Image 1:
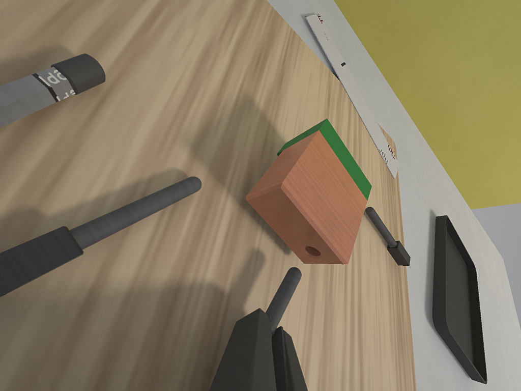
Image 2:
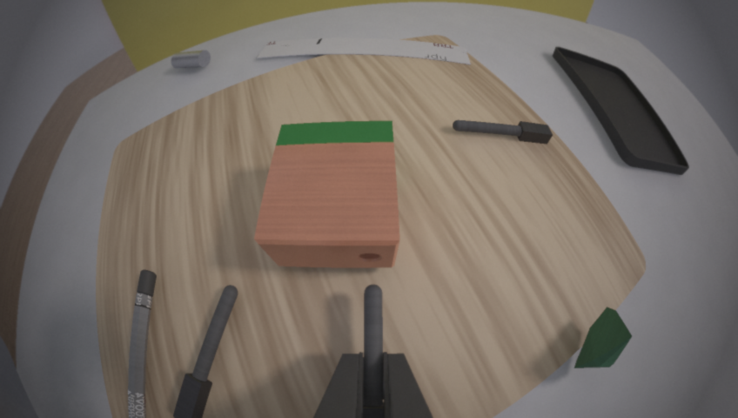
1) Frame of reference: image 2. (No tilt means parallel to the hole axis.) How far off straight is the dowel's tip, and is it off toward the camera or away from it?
3°, toward the camera

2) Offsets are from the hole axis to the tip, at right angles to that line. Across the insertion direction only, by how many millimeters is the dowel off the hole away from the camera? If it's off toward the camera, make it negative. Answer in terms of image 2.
+7 mm

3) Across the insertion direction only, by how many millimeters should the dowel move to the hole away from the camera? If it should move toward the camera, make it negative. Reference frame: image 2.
-7 mm

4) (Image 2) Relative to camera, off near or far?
Far

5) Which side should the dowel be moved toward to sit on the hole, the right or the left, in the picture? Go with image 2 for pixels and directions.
left

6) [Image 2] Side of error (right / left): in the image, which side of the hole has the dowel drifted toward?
Right

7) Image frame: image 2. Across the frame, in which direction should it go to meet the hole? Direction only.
left
